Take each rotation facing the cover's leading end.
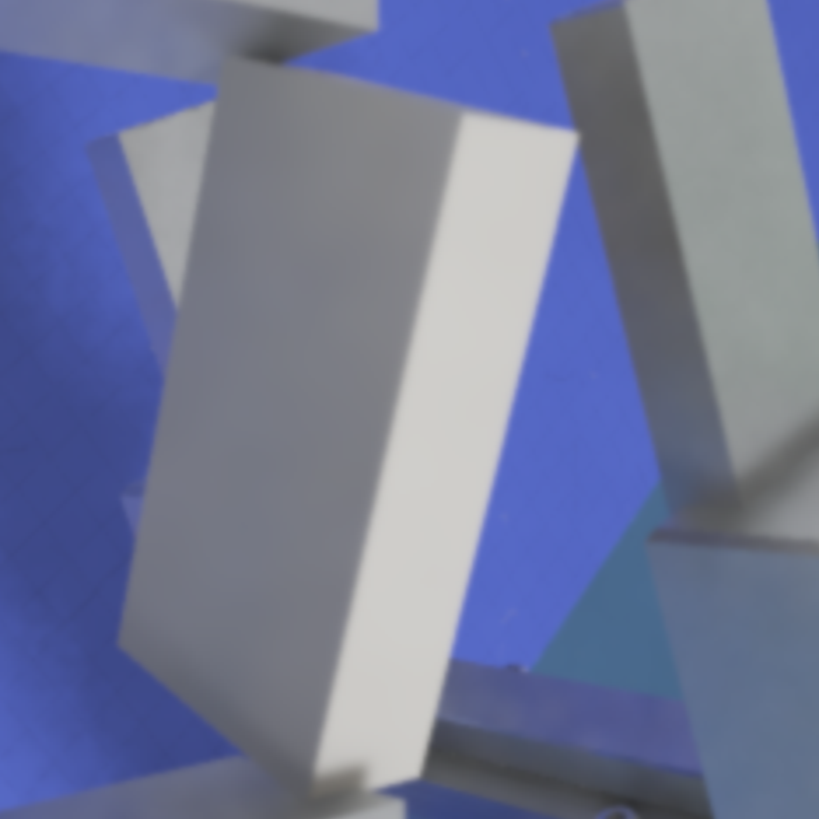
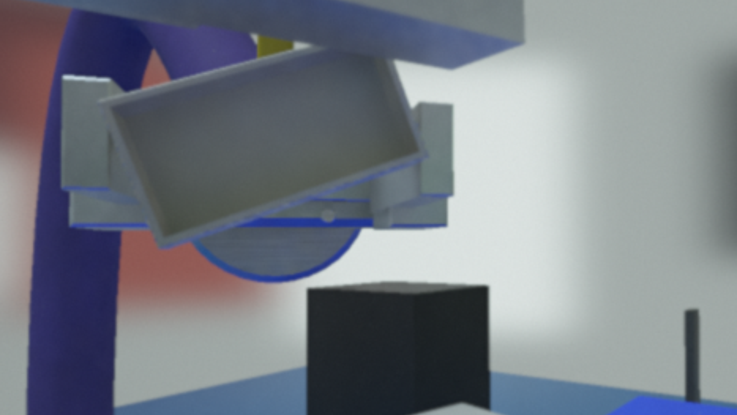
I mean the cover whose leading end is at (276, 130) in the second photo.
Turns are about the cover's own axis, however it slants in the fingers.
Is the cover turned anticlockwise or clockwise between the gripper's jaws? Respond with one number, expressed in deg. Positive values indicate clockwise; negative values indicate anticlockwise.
-21
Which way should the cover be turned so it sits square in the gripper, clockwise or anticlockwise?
Clockwise
